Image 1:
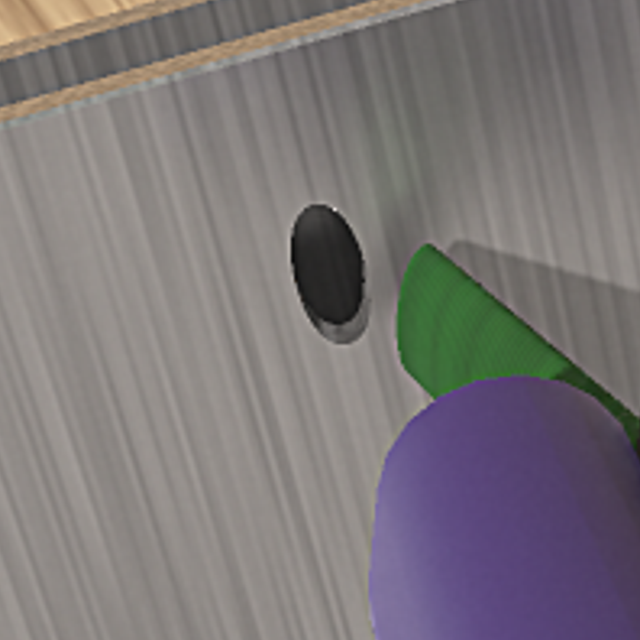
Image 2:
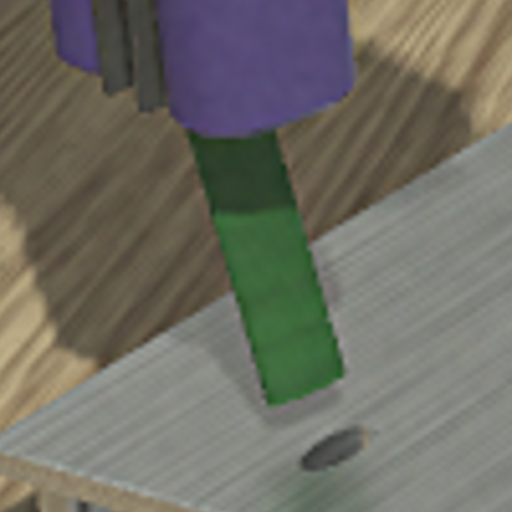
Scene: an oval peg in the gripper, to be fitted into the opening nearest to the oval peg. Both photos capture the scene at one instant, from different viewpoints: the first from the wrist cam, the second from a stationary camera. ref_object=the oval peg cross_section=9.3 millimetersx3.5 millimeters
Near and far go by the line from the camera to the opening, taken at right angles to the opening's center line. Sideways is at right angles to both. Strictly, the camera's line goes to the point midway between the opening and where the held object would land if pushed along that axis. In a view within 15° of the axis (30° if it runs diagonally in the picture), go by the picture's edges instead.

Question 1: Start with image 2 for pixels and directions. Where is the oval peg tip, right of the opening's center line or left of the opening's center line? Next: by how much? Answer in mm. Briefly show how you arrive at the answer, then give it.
Leading end at [307, 389], opening at [337, 447]
Gap along the axis ≈ 4.2 mm
Pushed straight in, it lands at [310, 427]
Its miss has a component of 25.0 px left
Scale that way ≈ 10.18 px/mm
Offset = 25.0 / 10.18 = 2.5 mm
Answer: 2.5 mm left
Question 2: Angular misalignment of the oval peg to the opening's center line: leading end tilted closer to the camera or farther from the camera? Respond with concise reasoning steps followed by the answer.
If it were straight, the oval peg would be seen about 64° from end-on
It's seen about 74° from end-on
Its rear end leans 74 - 64 = 10° farther from the camera, so its leading end points closer to the camera
Answer: Closer
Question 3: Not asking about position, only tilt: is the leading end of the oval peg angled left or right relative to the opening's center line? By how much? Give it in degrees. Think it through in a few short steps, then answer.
Leading end at [307, 389]
20 mm back along its center line: [251, 200]
If it were straight, that would be at [290, 204]
The difference has a component of 38.1 px left
At about 10.31 px/mm, that's 38.1 / 10.31 = 3.7 mm
Its rear end leans asin(3.7 / 20) = 11° that way, so its leading end points right
Answer: 11° right
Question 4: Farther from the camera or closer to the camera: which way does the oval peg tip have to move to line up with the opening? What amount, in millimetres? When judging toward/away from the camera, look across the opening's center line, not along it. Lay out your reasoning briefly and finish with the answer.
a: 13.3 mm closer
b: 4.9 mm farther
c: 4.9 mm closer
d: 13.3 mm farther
Image 2: leading end at [307, 389], opening at [337, 447]
Image 1: leading end at [421, 311], opening at [331, 275]
Let g be the gap along the axis, d the offset away from image 2's camera, and s the offset to the right in image 2
s ≈ -2.5 mm
In image 2 it looks 6.0 mm out along the axis: 0.89 g + 0.45 d = 6.0
In image 1 it looks 5.0 mm across the axis (right is positive): 0.62 d - 0.78 s = 5.0
Solving: g = 4.3 mm, d = 4.9 mm
Answer: c
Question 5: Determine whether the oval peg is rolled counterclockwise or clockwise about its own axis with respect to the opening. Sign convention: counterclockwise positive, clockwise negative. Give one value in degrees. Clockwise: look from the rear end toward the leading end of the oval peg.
-18
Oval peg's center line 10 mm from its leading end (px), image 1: [486, 370]
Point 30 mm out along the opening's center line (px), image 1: [399, 506]
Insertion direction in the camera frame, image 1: [-0.02, -0.47, 0.88]
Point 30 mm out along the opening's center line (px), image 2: [312, 168]
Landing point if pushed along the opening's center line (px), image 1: [411, 283]
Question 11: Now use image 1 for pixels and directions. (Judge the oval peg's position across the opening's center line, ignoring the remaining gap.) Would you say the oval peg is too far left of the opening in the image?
No
